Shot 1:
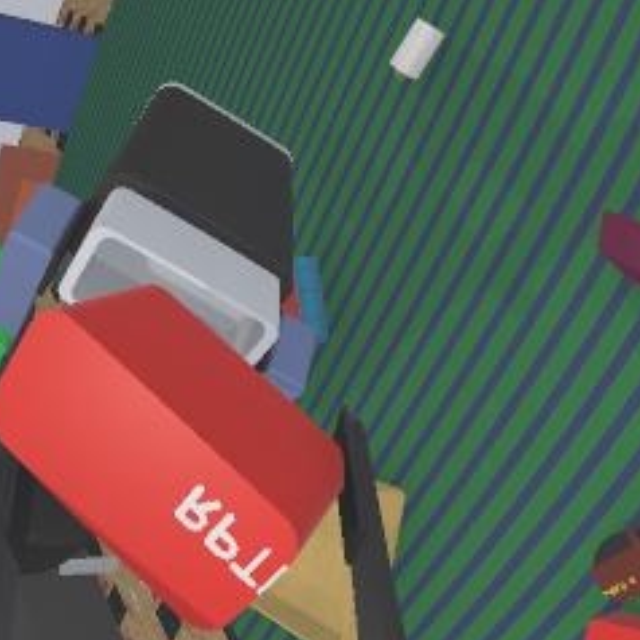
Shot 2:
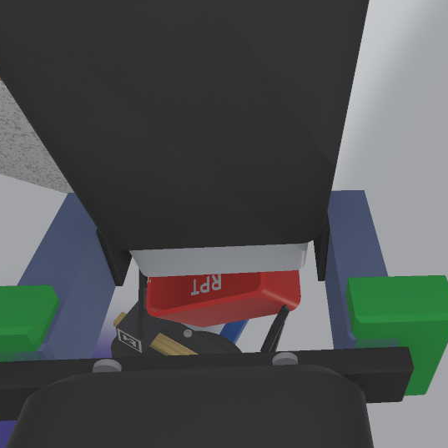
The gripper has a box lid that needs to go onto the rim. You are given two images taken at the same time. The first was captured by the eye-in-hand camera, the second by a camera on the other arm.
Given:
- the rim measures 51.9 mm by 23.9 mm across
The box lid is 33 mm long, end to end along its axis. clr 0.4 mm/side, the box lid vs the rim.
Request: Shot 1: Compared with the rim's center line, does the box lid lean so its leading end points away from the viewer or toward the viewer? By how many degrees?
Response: 18° away
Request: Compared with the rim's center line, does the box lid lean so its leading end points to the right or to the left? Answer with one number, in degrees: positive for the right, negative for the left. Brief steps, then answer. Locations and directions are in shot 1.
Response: Leading end at [211, 417]
30 mm back along its center line: [136, 469]
If it were straight, that would be at [194, 533]
The difference has a component of 69.8 px to the left
At about 5.99 px/mm, that's 69.8 / 5.99 = 11.7 mm
Its tail end leans asin(11.7 / 30) = 23° that way, so its leading end points to the right
Answer: 23
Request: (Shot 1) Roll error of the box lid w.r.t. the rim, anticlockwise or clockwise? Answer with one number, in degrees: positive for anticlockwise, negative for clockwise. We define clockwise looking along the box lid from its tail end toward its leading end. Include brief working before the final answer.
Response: Across its leading end, its midline runs from [111, 325] to [315, 515]
Matched to the rim, that would run from [112, 323] to [313, 517]
So it's rolled about 1° anticlockwise
Answer: 1
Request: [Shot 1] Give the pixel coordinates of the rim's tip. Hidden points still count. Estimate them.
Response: [168, 311]
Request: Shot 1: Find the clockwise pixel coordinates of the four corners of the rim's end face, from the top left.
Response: [96, 221], [284, 330], [230, 392], [53, 295]
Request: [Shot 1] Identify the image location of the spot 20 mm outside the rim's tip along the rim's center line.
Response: [155, 360]
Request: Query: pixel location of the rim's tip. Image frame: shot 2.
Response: [224, 240]
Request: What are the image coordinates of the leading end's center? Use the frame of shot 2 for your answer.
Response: [202, 272]
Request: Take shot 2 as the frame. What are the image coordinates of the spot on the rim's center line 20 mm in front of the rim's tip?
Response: [229, 267]
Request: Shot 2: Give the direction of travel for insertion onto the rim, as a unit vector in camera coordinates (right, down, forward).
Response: [0.07, -0.52, -0.85]
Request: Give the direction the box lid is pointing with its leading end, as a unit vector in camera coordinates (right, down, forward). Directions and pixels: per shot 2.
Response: [-0.39, -0.33, -0.86]
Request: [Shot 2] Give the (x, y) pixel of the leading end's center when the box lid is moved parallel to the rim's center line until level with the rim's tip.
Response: [188, 224]
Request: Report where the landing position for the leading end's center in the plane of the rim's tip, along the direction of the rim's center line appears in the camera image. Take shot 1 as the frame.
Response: [225, 316]
